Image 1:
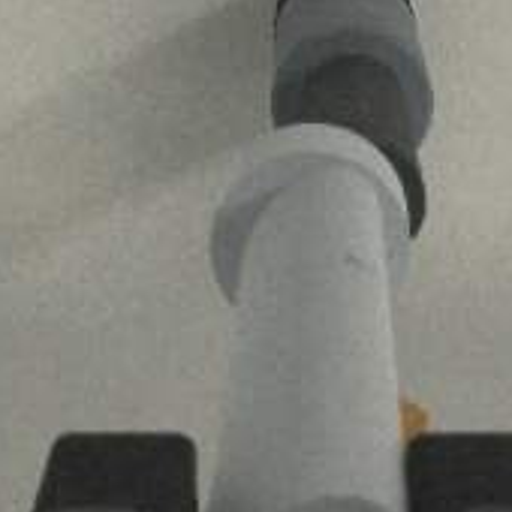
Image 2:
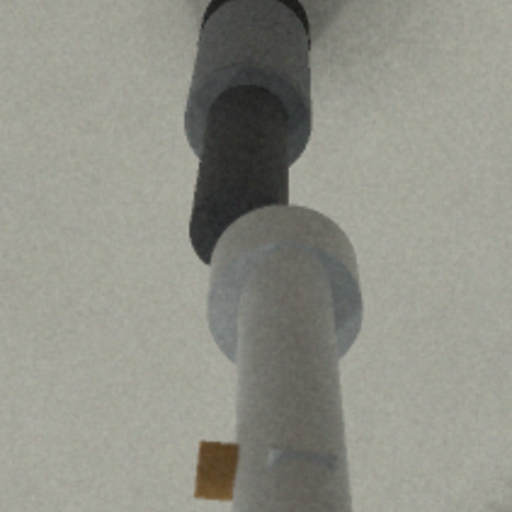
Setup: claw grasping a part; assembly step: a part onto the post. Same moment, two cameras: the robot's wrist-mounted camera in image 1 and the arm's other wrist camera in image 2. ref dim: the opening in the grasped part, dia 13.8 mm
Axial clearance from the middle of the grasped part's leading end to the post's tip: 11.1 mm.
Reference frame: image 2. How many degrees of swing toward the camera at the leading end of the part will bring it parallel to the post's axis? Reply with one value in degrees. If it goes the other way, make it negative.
-1
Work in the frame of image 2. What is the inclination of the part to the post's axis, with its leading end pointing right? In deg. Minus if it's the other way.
-1
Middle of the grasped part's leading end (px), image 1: [311, 214]
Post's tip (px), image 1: [362, 204]
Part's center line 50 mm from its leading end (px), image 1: [305, 428]
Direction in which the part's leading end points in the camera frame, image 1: [0.01, -0.33, 0.94]
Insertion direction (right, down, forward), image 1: [0.00, -0.35, 0.94]
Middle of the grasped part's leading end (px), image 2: [283, 270]
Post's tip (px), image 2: [239, 231]
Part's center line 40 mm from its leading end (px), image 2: [289, 462]
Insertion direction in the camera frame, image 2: [0.00, -0.31, 0.95]
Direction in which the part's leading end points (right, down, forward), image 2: [-0.02, -0.32, 0.95]
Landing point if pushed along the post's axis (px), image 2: [284, 232]
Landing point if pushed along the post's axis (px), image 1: [310, 180]
